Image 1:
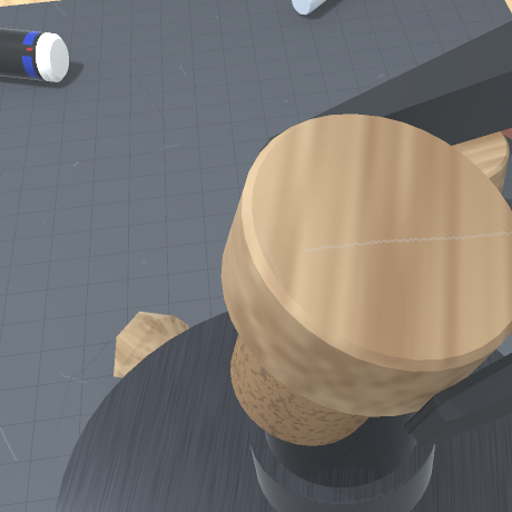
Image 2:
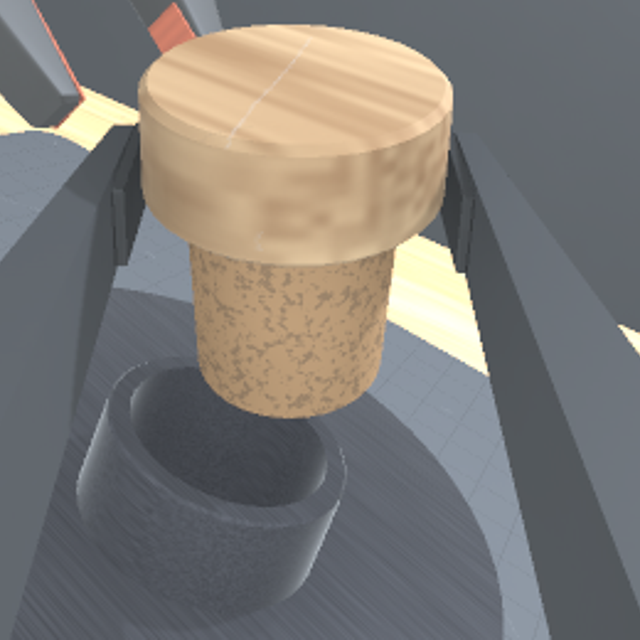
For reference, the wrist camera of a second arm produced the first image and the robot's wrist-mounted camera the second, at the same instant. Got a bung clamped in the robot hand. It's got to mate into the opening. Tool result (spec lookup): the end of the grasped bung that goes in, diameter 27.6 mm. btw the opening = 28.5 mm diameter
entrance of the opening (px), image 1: (342, 418)
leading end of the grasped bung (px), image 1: (304, 376)
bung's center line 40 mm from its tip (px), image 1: (390, 238)
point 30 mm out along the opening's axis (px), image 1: (337, 307)
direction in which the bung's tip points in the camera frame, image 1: [-0.30, 0.42, 0.86]
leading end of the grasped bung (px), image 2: (289, 351)
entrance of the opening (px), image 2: (230, 430)
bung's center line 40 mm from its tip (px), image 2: (296, 91)
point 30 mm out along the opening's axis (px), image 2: (307, 237)
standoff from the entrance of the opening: 11.6 mm
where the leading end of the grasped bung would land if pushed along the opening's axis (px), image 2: (261, 421)
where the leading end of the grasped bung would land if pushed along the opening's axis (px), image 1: (308, 414)

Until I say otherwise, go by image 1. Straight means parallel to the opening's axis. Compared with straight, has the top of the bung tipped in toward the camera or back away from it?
It has tipped 11 degrees in toward the camera.

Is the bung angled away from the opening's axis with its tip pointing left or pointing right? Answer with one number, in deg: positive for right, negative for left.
-19

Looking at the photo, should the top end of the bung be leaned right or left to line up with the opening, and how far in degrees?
Left, 19°

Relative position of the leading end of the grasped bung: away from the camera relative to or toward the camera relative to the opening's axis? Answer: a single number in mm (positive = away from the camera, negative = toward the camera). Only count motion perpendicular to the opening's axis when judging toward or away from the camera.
1.5

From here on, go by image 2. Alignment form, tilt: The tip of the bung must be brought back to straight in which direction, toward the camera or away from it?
The tip must be brought back 14° toward the camera.

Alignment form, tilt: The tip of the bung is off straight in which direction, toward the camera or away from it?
The tip is off straight by 14° away from the camera.
